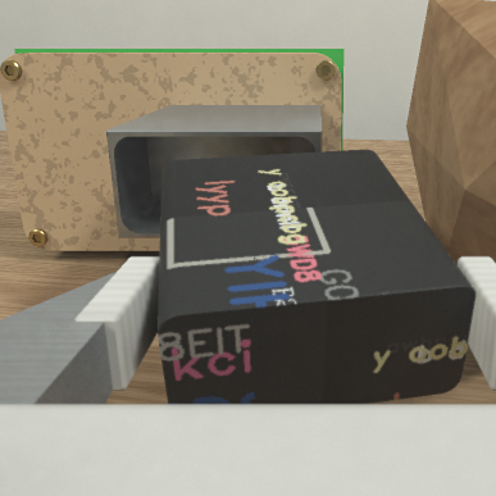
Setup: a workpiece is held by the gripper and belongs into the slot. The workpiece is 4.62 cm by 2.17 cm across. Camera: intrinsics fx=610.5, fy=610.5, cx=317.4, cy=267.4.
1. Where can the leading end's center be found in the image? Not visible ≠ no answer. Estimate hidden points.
(274, 200)
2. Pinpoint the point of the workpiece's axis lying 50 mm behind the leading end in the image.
(320, 349)
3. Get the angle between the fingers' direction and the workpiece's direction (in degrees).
18°
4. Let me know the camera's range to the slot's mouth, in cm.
15.3 cm
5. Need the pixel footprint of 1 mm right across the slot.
4.1
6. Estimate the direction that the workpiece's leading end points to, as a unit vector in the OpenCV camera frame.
[-0.20, -0.54, 0.82]
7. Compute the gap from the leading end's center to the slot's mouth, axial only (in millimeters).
17 mm
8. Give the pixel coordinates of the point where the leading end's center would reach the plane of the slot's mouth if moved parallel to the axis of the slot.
(278, 184)
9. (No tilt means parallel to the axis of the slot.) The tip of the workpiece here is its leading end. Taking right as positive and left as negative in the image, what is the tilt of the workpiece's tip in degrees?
-11°
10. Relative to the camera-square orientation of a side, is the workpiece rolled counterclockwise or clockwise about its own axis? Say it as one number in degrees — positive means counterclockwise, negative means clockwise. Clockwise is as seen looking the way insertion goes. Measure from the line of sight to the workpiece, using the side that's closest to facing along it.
-15
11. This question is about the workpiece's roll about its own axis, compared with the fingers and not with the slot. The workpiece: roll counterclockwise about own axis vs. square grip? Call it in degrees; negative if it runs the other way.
-1
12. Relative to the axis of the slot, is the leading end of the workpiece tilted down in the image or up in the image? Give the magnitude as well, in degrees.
Up, 13°
